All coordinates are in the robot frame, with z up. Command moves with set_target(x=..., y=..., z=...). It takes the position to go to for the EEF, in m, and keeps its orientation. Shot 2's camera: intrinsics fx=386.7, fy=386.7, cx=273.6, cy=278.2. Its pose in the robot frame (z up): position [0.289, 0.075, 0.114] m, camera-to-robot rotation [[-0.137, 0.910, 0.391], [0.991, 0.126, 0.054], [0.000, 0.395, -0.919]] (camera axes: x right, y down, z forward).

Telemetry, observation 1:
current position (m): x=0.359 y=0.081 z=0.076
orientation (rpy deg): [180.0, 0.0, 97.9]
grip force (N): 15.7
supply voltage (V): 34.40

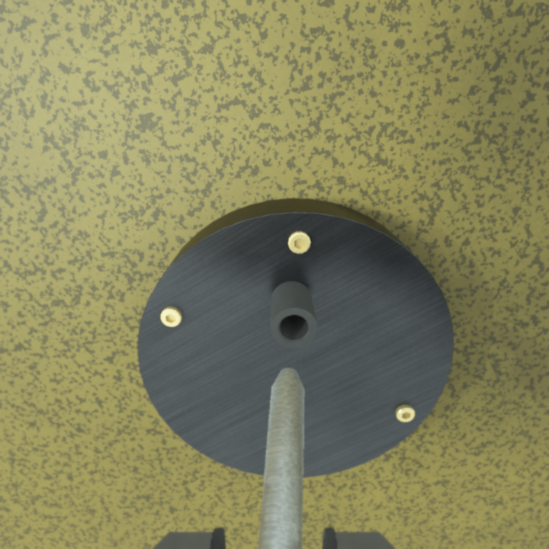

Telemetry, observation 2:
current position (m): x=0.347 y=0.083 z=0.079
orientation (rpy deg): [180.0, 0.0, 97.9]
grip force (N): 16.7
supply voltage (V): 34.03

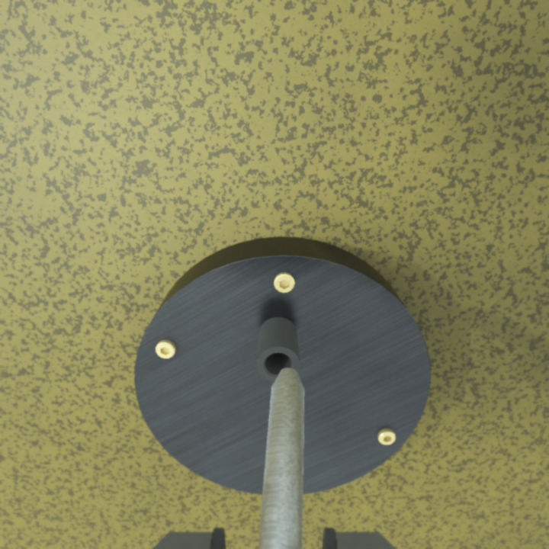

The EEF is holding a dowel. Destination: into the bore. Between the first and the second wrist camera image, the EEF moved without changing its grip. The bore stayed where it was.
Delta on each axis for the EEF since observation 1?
x=-0.012 y=0.002 z=0.003
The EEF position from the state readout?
x=0.347 y=0.083 z=0.079
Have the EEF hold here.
set_target(x=0.347, y=0.083, z=0.079)
